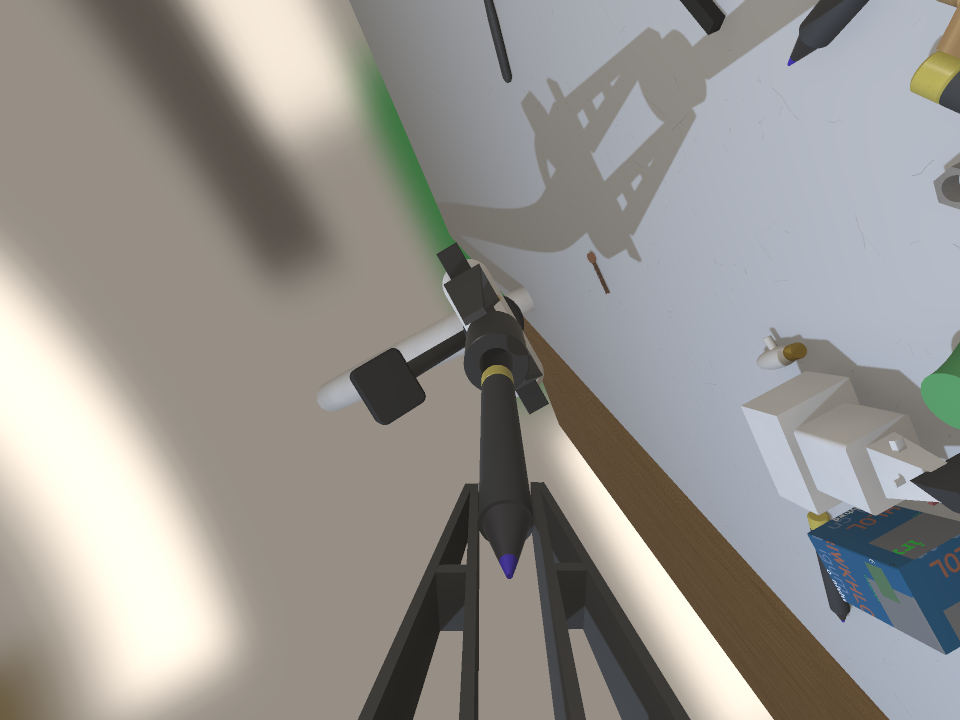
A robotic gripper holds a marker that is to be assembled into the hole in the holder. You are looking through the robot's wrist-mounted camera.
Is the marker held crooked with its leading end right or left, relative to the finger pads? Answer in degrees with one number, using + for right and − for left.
0
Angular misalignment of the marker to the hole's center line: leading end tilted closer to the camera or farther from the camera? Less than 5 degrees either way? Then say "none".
none
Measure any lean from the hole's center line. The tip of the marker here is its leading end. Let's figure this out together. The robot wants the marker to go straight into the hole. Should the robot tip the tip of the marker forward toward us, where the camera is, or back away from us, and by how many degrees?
Forward toward us, 3 degrees.
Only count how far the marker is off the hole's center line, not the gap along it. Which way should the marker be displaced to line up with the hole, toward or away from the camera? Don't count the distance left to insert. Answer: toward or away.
toward
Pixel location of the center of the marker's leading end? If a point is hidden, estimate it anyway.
(497, 378)
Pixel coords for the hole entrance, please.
(496, 364)
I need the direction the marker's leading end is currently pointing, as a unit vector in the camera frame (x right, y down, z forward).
[0.01, -0.32, 0.95]
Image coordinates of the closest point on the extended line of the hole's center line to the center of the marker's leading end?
(497, 372)
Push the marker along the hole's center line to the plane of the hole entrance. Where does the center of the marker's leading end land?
(496, 370)
